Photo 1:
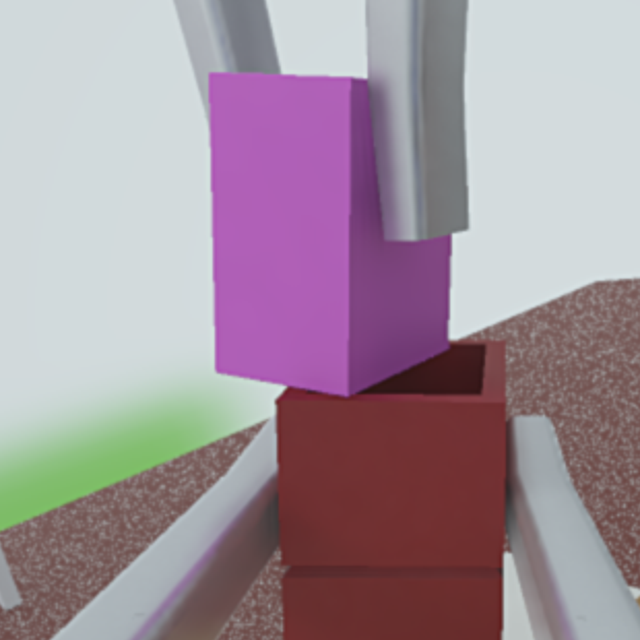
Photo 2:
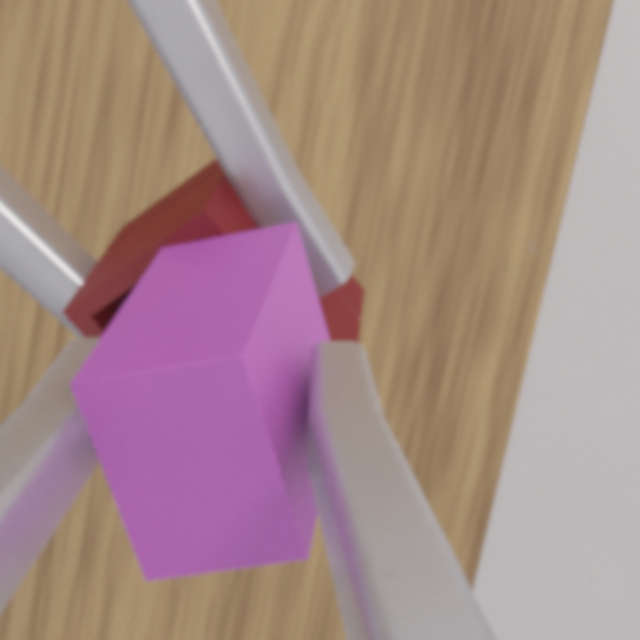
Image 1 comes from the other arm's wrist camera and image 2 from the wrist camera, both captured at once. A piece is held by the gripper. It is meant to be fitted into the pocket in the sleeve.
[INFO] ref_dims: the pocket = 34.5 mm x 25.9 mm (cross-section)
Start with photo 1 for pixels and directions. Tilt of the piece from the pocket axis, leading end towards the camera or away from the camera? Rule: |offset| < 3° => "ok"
ok
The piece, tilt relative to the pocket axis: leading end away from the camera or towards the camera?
Away
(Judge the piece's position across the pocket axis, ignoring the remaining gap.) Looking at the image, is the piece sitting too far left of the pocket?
Yes
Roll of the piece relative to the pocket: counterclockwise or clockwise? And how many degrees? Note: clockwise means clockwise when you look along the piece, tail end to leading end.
Clockwise, 23°
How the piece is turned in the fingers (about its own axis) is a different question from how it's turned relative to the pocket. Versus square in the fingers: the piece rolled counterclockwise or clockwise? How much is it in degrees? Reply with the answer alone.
Counterclockwise, 16°
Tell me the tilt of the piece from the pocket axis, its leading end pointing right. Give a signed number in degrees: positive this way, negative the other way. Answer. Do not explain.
-2
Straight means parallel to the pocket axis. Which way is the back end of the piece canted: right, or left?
It's canted right.
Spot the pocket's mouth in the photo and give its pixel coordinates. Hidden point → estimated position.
(406, 365)
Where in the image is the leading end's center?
(340, 360)
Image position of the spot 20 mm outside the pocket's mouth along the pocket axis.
(405, 245)
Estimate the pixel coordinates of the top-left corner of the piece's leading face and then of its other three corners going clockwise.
(215, 373), (333, 332), (448, 349), (347, 397)
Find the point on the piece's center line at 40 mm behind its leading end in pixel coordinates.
(341, 113)
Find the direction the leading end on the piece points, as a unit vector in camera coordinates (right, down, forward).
[-0.05, 0.98, 0.21]
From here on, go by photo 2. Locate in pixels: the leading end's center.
(254, 319)
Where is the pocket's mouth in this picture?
(208, 349)
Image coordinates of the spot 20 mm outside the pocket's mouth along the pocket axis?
(184, 411)
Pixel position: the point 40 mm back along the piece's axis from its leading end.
(200, 452)
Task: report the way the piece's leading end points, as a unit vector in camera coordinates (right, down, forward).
[0.10, -0.37, 0.93]
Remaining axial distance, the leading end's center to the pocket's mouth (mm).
1 mm
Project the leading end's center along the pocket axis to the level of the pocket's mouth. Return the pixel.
(255, 317)
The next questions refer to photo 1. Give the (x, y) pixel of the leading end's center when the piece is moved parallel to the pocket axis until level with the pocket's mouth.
(340, 365)
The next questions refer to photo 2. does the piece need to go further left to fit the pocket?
yes
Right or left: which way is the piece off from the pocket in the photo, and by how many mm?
Right, 6 mm
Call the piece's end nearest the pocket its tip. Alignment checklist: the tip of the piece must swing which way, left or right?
left
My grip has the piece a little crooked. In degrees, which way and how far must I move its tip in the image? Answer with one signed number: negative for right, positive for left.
2°
